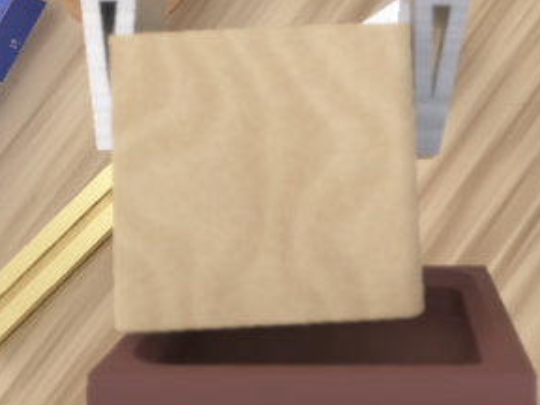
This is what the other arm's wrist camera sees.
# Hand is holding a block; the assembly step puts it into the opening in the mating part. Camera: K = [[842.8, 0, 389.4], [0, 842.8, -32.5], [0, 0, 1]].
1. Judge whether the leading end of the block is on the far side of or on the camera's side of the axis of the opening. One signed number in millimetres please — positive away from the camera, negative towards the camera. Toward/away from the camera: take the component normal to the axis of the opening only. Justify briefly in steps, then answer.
Leading end at (284, 279), opening at (328, 308)
Gap along the axis ≈ 2.8 mm
Pushed straight in, it lands at (284, 301)
Its miss has a component of 8.4 px away from the camera
Scale that way ≈ 2.17 px/mm
Offset = 8.4 / 2.17 = 3.9 mm
Answer: 3.9
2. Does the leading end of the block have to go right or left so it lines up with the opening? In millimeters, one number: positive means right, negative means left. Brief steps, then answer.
Leading end at (284, 279), opening at (328, 308)
Gap along the axis ≈ 2.8 mm
Pushed straight in, it lands at (284, 301)
Its miss has a component of 44.2 px left
Scale that way ≈ 7.58 px/mm
Offset = 44.2 / 7.58 = 5.8 mm
Answer: 5.8
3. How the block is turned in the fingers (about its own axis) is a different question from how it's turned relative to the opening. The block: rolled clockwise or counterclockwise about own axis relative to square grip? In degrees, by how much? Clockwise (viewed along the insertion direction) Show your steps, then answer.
Across its leading end, its midline runs from (151, 286) to (417, 272)
Square in the fingers, that would run from (151, 286) to (417, 273)
So it's rolled about 0°
Answer: 0 degrees
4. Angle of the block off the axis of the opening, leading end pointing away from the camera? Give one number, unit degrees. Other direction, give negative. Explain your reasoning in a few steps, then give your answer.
If it were straight, the block would be seen about 76° from end-on
It's seen about 75° from end-on
Its back end leans 76 - 75 = 1° towards the camera, so its leading end points away from the camera
Answer: 1
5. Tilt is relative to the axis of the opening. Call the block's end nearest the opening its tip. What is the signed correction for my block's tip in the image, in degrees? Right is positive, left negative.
-3°
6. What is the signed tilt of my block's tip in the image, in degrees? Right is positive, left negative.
3°
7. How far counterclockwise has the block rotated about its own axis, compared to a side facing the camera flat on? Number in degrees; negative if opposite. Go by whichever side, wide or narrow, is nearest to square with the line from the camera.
-7
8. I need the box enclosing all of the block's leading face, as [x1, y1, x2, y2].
[109, 240, 424, 334]
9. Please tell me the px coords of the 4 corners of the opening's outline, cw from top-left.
(214, 272), (459, 272), (487, 358), (144, 358)
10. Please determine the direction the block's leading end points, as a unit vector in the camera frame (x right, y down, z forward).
[0.05, 1.00, -0.08]
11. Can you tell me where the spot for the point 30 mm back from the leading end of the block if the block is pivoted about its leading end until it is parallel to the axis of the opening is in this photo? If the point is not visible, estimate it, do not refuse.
(287, 56)
